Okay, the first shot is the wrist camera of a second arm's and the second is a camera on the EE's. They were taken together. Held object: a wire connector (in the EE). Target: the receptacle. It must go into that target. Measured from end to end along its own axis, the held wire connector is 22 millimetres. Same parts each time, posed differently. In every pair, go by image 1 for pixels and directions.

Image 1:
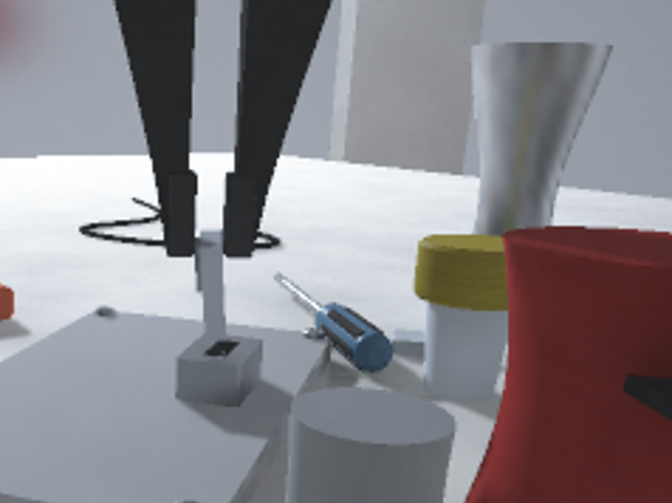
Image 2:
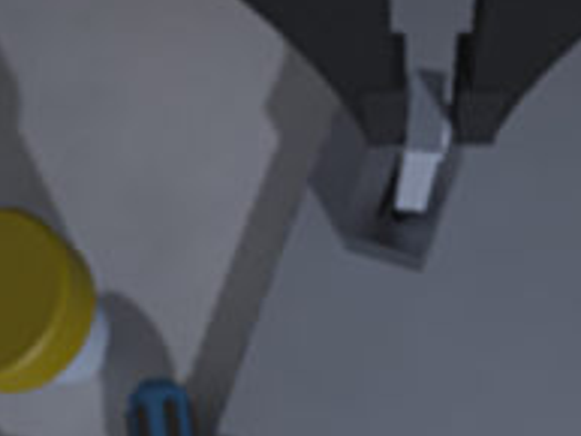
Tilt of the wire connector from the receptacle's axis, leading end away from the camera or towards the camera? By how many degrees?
5.4° away
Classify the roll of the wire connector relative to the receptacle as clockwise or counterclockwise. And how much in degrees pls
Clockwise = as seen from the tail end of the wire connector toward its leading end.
15.0° counterclockwise
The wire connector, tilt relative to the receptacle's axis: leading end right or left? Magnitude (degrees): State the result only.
5.3° right
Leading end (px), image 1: (215, 330)

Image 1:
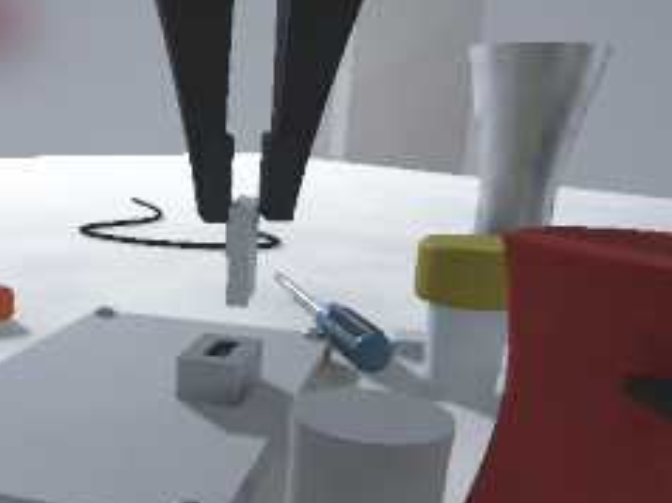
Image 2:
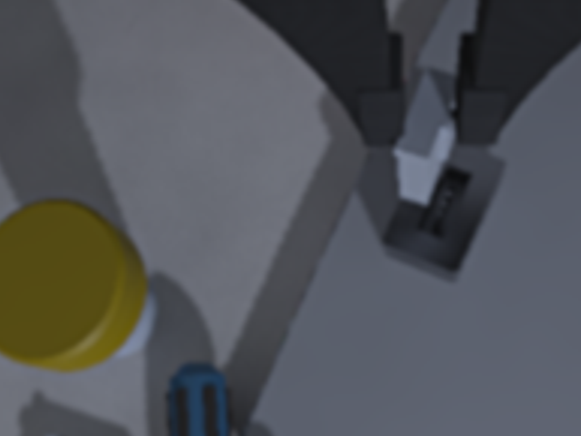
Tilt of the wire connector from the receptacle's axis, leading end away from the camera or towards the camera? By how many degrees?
3.7° away
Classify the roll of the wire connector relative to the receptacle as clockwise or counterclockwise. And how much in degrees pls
5.1° counterclockwise
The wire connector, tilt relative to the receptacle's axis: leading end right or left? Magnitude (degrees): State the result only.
0.1° right
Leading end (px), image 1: (240, 298)

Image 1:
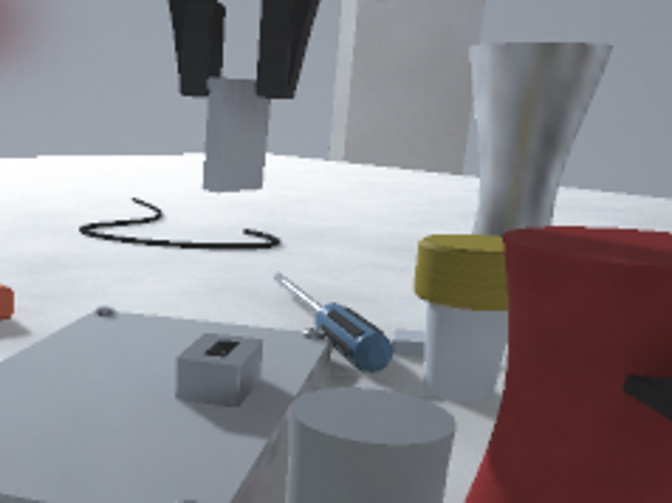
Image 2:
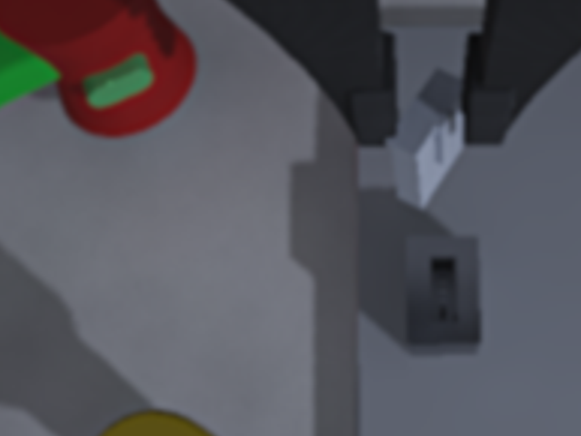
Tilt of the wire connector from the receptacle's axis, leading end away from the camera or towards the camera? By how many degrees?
1.9° away
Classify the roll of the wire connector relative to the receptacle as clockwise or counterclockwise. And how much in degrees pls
31.1° clockwise
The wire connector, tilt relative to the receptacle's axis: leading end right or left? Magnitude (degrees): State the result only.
1.6° left
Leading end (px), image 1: (232, 190)

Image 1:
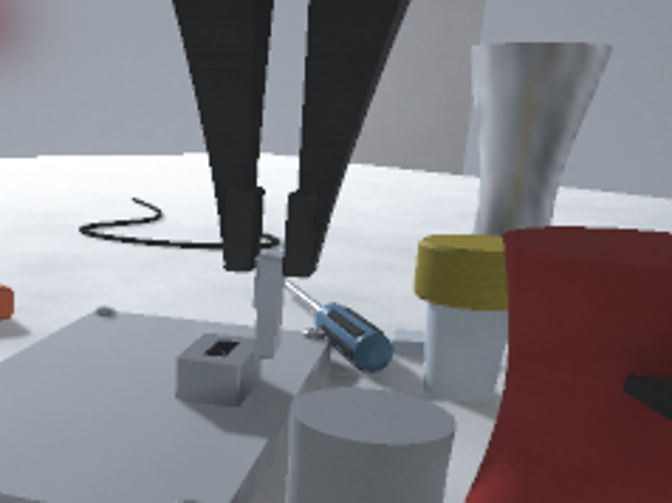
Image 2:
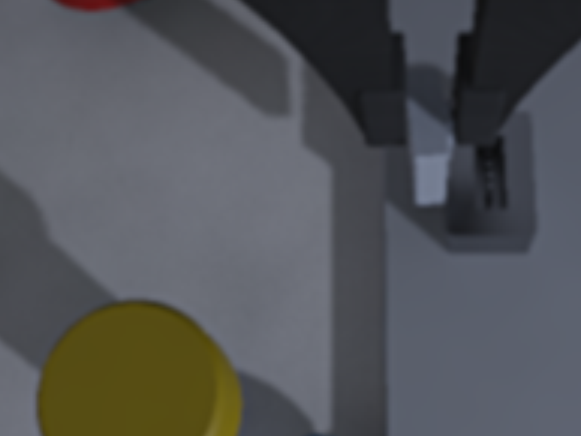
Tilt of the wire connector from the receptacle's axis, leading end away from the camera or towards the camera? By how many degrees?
0.2° towards
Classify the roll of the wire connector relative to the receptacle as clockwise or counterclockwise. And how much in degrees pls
5.9° counterclockwise
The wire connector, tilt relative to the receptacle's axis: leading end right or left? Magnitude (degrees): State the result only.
0.3° left
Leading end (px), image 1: (267, 351)

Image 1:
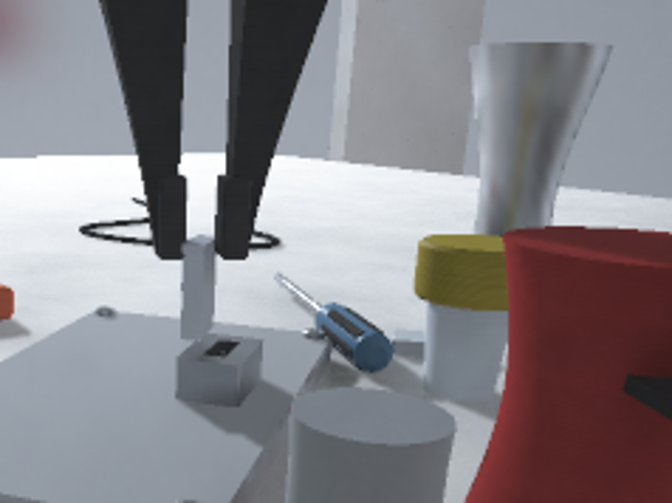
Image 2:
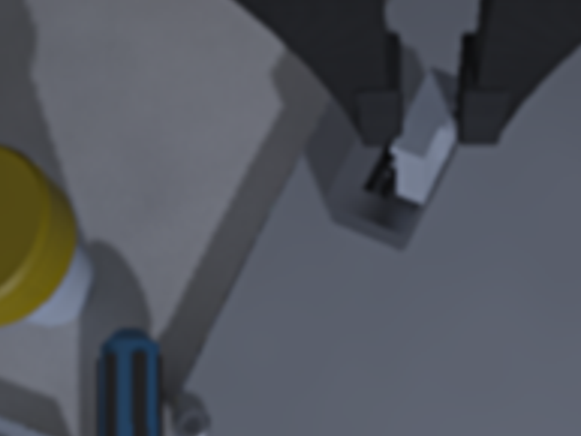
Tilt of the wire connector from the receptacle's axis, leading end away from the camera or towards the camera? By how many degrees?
0.0°
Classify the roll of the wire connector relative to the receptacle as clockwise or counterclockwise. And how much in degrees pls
2.3° counterclockwise
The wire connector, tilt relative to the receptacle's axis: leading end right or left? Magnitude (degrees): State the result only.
0.0°
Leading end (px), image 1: (197, 333)
